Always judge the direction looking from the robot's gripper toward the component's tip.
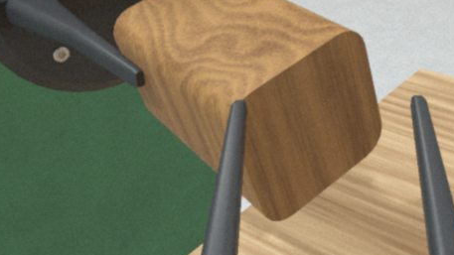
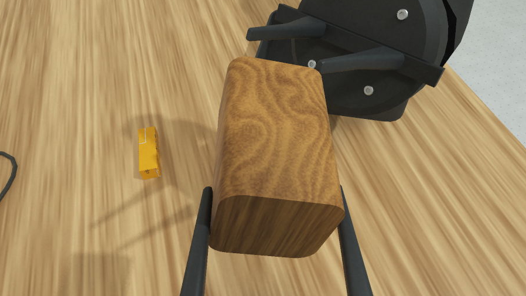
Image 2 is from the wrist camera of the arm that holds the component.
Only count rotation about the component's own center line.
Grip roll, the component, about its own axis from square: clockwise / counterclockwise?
clockwise
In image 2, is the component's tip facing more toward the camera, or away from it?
away
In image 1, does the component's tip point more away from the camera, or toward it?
toward
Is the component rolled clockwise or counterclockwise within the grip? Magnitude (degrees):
15 deg clockwise
